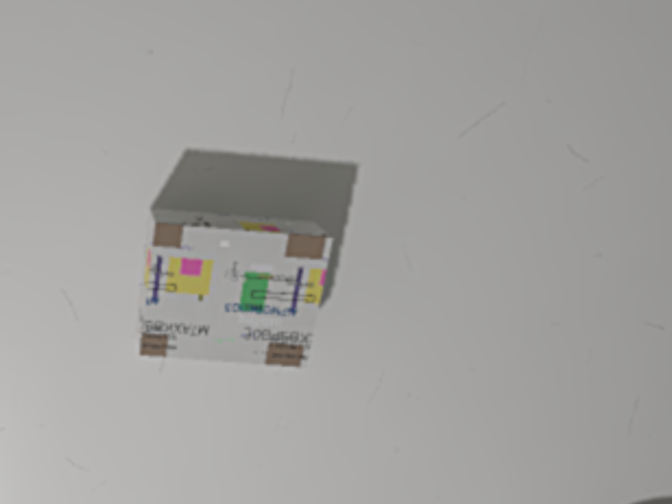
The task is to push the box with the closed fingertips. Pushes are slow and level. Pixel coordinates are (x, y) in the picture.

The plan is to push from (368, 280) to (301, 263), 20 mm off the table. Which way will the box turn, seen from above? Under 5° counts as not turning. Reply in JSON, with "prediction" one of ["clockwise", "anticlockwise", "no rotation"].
{"prediction": "anticlockwise"}
